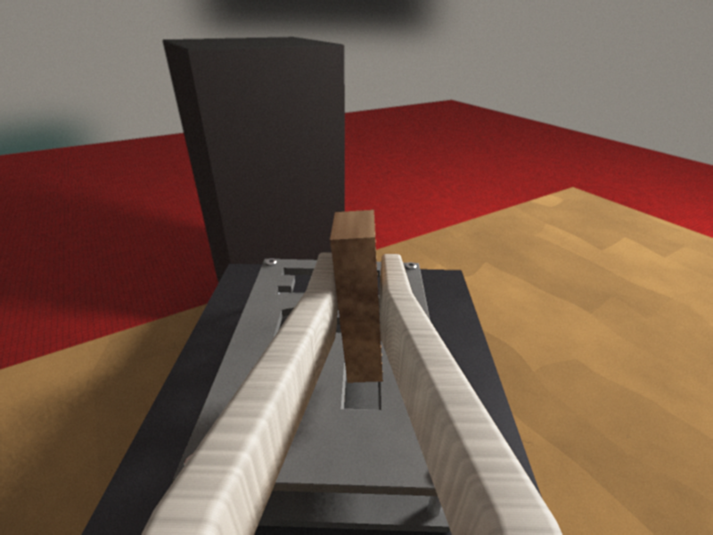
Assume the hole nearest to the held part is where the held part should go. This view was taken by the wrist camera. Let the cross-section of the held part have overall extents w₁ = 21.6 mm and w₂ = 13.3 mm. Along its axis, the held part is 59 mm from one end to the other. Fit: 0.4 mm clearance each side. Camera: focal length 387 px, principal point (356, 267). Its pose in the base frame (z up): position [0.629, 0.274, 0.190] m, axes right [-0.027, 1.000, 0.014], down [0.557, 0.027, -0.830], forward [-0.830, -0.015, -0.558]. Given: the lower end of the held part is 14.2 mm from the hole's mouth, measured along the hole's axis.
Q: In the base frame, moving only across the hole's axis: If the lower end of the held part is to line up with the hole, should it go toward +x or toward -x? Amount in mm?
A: 0 mm
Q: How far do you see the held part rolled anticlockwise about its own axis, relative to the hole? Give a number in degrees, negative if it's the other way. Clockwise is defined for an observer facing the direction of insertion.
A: 0.5
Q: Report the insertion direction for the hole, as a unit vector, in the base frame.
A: [0.00, 0.00, -1.00]
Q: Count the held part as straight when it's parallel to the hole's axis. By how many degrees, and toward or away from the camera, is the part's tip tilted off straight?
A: 3.9 degrees, toward the camera.
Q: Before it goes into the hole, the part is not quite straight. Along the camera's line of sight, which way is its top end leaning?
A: Away from the camera
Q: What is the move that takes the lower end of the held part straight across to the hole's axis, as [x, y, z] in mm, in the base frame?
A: [-0.3, -1.0, 0.0]
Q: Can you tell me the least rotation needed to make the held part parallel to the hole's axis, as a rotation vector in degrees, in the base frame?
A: [-5, 4, 0]
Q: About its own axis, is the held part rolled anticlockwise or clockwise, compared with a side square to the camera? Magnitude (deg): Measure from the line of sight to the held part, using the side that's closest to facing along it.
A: 3.5° clockwise
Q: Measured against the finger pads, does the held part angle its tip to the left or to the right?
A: Right
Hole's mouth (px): (361, 384)
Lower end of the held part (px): (365, 361)
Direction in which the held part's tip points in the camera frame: [0.07, 0.87, 0.49]
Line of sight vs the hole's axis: 39.3°
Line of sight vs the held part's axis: 46.6°
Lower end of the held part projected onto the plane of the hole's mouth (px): (364, 385)
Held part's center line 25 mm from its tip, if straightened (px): (366, 313)
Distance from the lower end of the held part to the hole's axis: 1 mm
